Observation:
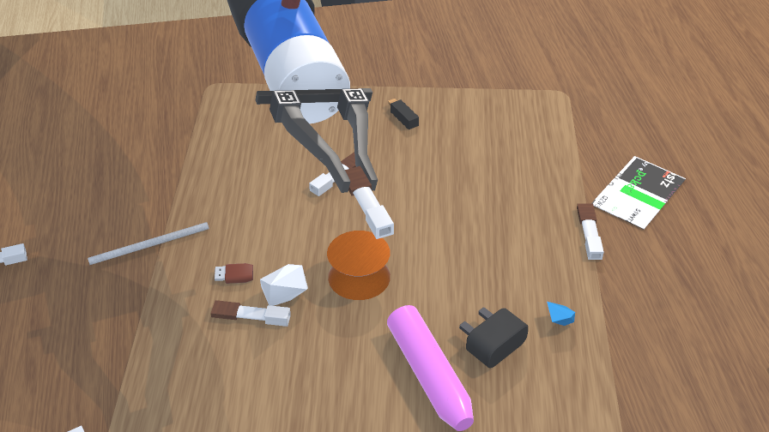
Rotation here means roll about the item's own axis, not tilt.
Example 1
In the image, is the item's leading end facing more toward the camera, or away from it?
toward

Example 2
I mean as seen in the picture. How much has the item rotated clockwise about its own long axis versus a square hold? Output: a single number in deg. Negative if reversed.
-13

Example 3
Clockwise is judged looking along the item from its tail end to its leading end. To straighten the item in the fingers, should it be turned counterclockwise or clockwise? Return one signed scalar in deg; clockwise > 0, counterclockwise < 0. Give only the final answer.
-13
